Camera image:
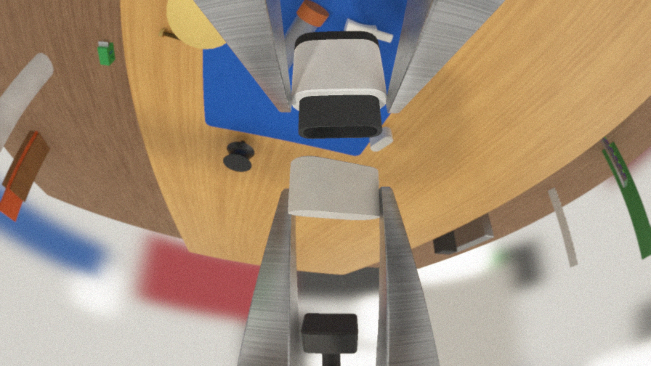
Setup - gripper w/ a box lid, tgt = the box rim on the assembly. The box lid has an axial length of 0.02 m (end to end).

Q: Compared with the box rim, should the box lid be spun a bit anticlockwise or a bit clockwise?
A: anticlockwise
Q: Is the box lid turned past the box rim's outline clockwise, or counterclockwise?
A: clockwise
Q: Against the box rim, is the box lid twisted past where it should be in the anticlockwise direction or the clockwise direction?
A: clockwise
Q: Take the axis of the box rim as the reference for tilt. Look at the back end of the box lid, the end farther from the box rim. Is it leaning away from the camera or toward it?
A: Toward it
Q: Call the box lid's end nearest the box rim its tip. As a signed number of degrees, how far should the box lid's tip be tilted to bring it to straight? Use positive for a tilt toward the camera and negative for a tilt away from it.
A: +2°
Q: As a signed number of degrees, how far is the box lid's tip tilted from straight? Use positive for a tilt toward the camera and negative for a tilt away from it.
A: -2°
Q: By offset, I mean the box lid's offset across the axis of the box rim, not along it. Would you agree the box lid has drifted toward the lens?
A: No
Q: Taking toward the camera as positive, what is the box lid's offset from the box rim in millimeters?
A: -9.2 mm
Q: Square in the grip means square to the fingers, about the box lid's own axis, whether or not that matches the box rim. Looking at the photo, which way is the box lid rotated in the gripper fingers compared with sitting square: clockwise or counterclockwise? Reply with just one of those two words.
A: clockwise
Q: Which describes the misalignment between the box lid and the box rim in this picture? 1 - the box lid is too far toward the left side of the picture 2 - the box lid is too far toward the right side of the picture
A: 1
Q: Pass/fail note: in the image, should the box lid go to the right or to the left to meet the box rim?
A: To the right
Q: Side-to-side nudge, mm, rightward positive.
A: 2.0 mm
